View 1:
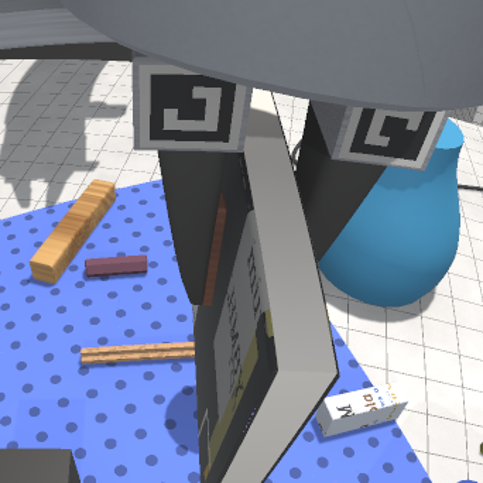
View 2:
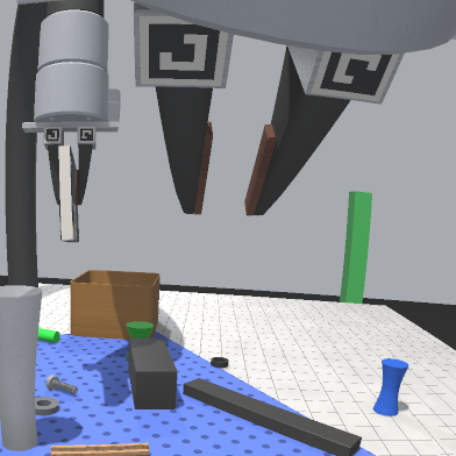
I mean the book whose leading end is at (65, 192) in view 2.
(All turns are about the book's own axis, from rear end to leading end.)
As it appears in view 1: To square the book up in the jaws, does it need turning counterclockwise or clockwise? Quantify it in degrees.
counterclockwise, 2°
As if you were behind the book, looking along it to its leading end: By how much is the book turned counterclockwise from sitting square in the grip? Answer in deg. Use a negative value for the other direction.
-2
